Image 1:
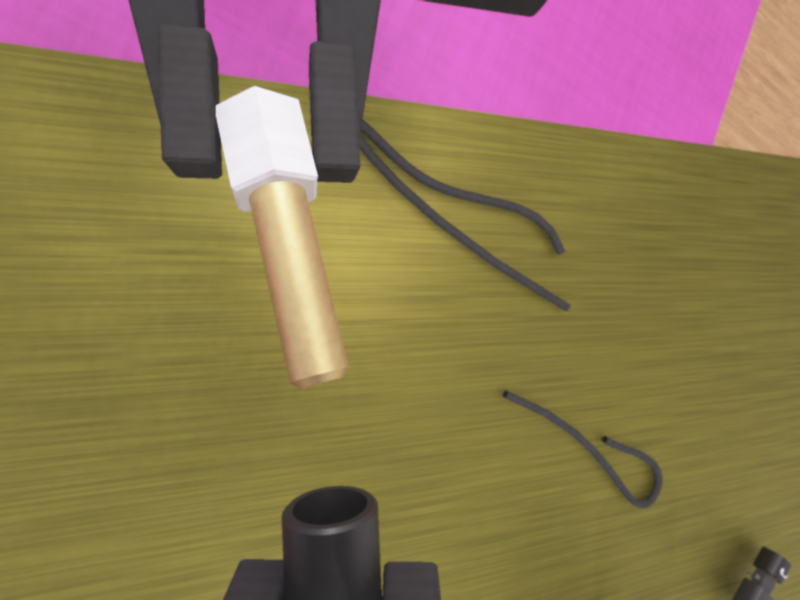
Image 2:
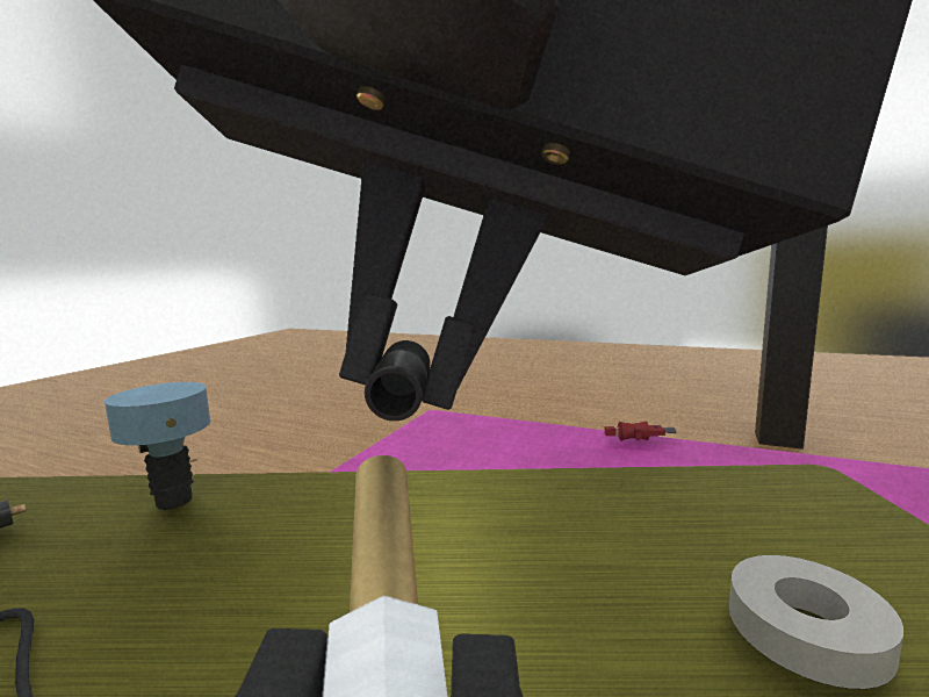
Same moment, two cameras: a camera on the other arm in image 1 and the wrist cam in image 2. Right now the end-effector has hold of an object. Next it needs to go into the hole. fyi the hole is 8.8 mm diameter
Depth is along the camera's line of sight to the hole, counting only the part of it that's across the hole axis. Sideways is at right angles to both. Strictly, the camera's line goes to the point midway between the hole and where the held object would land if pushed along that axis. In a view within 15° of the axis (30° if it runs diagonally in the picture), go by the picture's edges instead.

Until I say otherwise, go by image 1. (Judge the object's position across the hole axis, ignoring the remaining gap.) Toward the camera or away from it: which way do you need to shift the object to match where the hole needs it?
Toward
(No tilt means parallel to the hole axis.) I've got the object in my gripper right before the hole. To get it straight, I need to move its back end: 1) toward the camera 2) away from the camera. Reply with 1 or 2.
1
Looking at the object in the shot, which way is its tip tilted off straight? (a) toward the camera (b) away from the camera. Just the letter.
a
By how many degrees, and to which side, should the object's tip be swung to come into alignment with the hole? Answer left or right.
11 degrees, left
